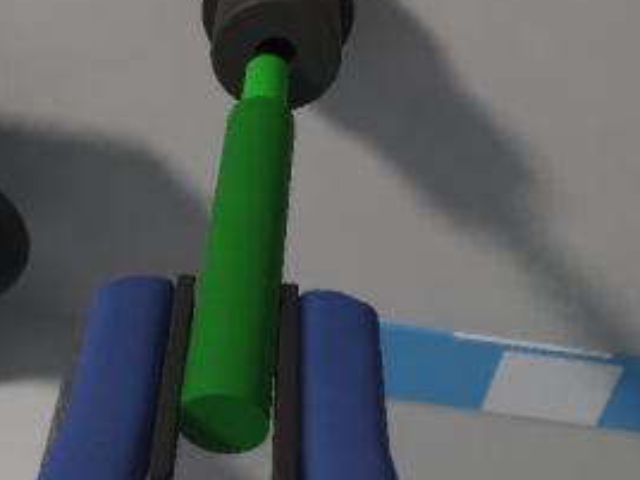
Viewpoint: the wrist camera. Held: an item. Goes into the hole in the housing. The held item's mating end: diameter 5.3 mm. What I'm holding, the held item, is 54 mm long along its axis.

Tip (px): (267, 71)
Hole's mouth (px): (275, 57)
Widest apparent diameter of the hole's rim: 47 px
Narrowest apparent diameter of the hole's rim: 41 px
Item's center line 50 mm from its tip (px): (227, 385)
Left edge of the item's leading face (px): (246, 70)
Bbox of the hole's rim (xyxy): [252, 36, 298, 78]
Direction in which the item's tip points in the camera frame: [0.12, -0.63, 0.77]
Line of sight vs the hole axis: 28.6 degrees
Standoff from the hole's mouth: 1.5 mm
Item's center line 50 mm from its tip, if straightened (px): (251, 364)
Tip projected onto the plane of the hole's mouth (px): (268, 66)
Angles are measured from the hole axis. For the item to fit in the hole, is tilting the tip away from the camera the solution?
Yes
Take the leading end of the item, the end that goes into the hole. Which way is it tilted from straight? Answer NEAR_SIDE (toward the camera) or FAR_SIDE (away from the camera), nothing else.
NEAR_SIDE
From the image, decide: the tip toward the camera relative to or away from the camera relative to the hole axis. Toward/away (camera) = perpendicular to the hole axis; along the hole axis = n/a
Away
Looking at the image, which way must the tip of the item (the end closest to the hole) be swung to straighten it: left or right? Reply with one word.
left
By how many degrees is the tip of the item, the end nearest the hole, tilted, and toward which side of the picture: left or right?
2.3° to the right
